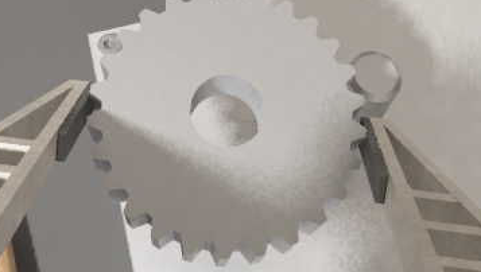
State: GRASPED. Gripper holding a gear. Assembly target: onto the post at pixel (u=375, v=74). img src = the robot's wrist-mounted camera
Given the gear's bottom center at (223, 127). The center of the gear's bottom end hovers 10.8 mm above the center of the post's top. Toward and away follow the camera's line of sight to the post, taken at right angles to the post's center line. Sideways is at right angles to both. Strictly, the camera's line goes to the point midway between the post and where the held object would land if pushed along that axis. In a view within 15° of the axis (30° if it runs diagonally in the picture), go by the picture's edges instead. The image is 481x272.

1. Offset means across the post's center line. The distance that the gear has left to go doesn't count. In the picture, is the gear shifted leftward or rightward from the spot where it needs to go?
It's shifted leftward.

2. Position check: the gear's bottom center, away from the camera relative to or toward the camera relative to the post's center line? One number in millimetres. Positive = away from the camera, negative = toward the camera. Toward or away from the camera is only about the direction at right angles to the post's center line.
-26.9

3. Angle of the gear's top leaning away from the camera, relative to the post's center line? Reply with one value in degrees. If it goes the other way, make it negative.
-1
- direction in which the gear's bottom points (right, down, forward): [-0.04, 0.47, 0.88]
